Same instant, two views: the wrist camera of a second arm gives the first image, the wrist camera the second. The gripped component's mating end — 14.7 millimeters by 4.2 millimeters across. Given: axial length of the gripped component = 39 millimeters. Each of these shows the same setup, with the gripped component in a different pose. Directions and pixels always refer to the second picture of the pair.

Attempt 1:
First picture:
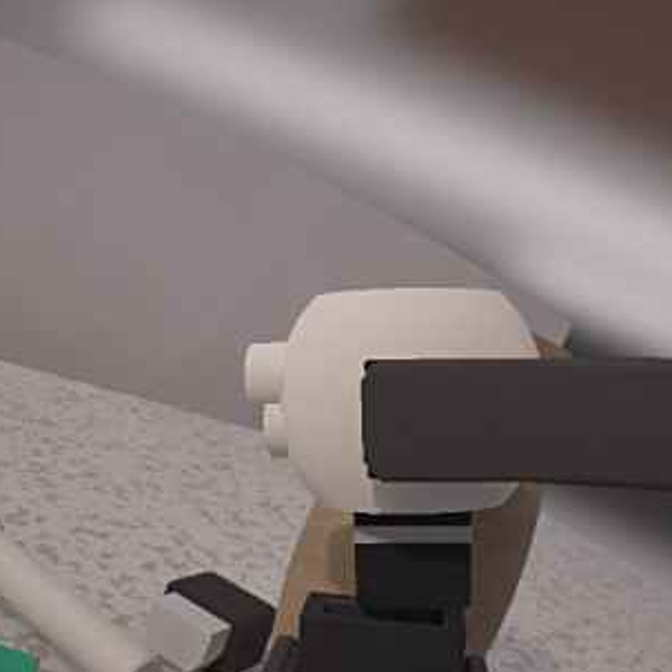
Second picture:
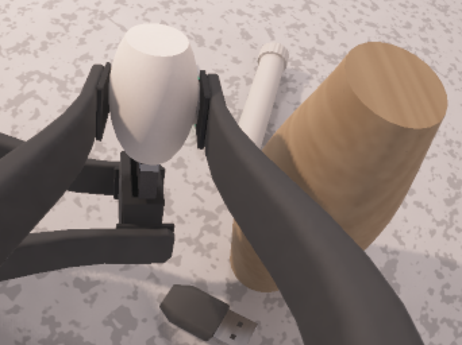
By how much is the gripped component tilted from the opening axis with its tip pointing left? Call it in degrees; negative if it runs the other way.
-1
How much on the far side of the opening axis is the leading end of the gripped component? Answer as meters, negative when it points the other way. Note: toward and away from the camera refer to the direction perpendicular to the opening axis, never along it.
-0.0036

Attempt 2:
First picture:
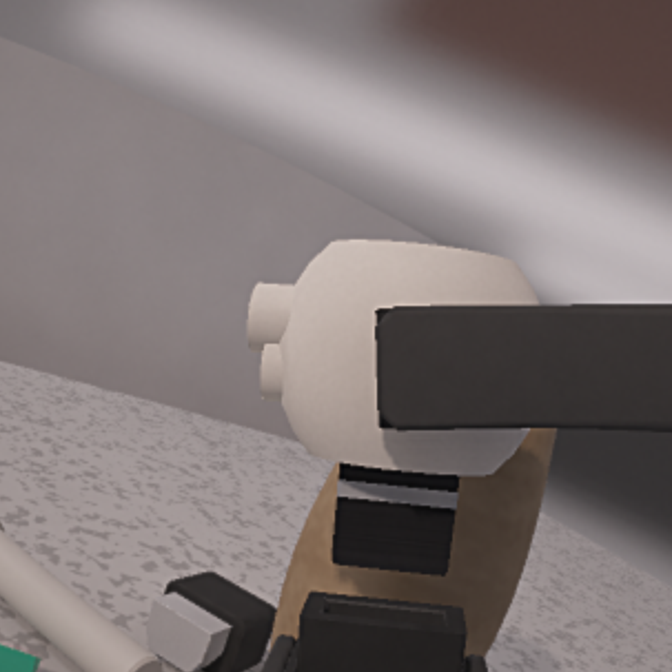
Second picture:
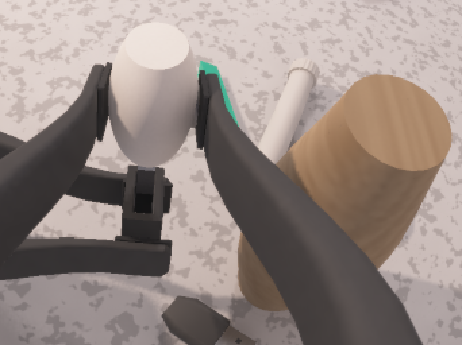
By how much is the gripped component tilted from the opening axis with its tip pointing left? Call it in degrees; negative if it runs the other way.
0
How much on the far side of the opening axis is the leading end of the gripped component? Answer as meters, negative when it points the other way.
0.0000

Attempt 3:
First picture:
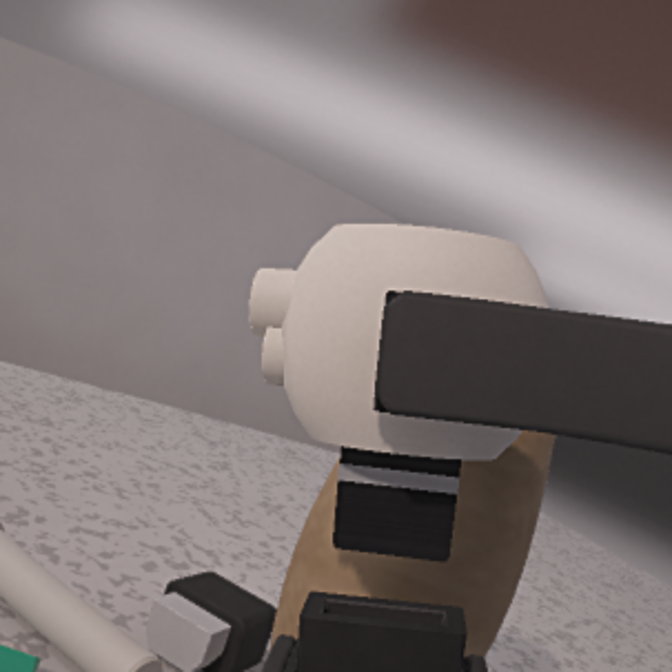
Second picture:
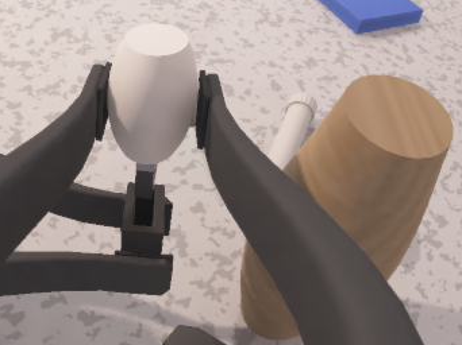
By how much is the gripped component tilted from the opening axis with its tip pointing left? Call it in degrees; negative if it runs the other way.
0
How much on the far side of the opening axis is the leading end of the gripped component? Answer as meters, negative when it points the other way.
-0.0001

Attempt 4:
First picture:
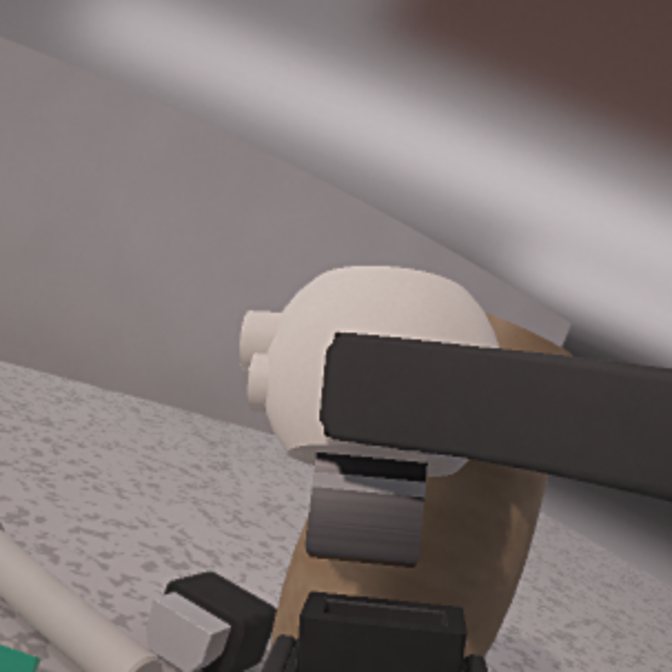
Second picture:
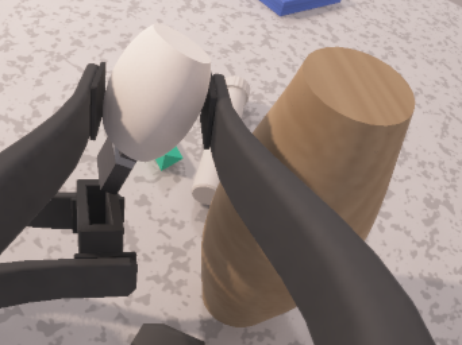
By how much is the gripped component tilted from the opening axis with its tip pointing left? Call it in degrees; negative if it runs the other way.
24
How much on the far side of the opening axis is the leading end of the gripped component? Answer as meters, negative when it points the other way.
0.0039

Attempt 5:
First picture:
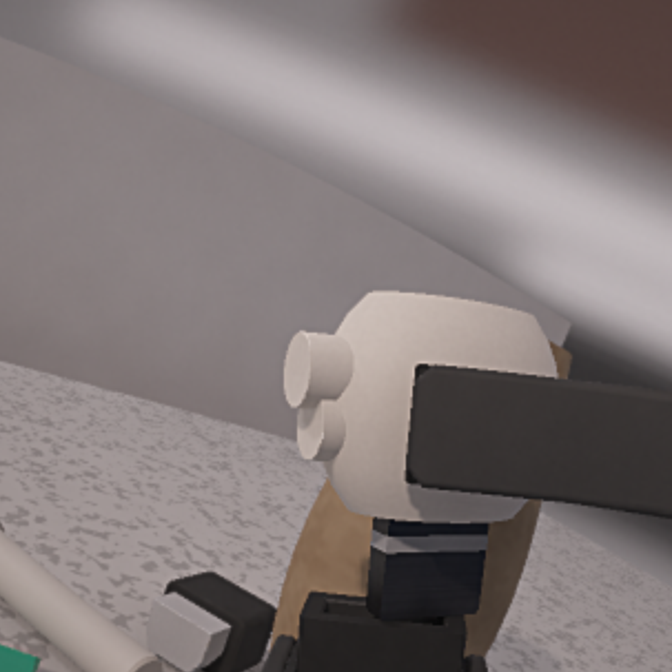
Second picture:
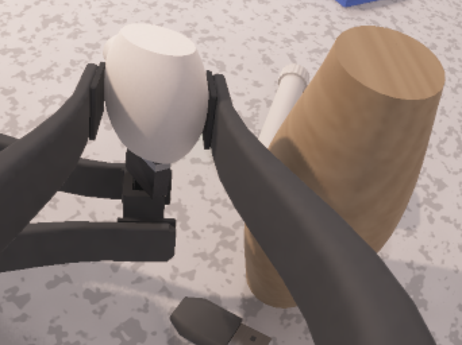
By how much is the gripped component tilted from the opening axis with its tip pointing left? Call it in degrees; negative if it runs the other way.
2
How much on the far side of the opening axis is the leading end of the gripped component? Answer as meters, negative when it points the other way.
-0.0049
